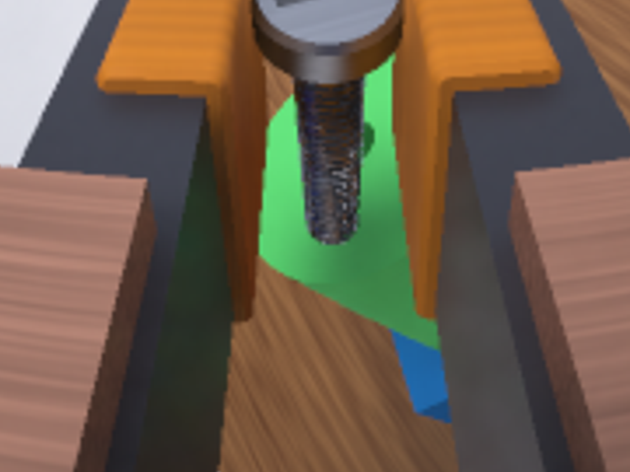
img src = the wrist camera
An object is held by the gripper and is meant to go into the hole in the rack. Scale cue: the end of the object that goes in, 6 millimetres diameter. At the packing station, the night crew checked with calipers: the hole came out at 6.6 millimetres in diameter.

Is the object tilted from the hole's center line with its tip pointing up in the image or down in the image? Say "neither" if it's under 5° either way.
Down
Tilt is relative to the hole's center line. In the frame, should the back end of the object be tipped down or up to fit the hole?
down
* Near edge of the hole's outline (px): (367, 153)
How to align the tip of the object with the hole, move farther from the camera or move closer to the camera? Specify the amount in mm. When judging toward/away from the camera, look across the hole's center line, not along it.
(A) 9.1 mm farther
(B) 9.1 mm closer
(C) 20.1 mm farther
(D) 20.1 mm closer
A
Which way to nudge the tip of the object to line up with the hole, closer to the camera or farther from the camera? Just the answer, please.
Farther
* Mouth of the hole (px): (351, 143)
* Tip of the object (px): (332, 223)
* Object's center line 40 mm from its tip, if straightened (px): (67, 27)
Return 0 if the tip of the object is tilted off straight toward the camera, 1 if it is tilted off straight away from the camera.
1
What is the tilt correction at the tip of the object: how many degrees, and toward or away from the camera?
26.7° toward the camera
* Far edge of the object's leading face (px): (316, 205)
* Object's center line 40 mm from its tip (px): (327, 7)
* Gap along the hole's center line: 3.6 mm
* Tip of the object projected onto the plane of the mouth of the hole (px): (350, 234)
